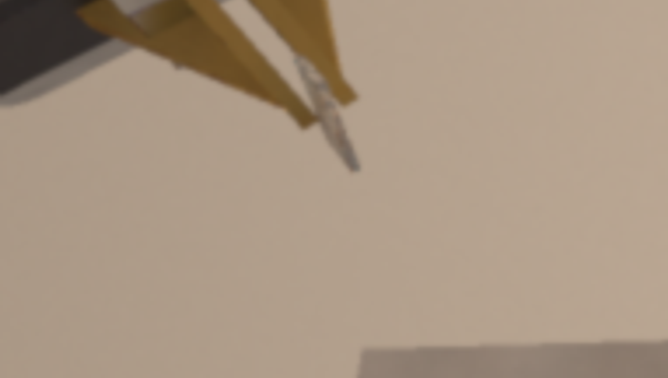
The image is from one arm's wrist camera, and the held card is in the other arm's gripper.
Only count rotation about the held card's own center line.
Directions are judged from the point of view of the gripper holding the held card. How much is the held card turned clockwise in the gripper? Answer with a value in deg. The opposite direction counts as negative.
-16.2
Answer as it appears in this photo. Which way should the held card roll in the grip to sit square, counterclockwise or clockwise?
Counterclockwise
